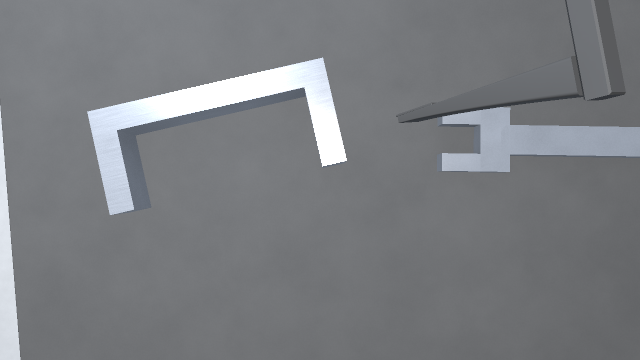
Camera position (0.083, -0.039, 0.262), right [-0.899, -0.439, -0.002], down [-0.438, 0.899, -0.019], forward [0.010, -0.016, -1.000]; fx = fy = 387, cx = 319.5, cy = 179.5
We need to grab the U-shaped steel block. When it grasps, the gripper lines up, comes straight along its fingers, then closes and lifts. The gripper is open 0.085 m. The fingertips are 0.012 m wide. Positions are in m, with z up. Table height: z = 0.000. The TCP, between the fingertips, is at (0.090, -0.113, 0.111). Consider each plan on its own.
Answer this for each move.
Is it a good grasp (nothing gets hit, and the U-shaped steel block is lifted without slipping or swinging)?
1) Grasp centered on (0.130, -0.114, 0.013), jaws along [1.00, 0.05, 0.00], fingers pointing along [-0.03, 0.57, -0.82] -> No.
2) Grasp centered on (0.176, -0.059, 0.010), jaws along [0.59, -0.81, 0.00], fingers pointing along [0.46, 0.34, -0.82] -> Yes.
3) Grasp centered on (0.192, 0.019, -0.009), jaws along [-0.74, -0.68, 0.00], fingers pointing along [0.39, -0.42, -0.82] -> No.
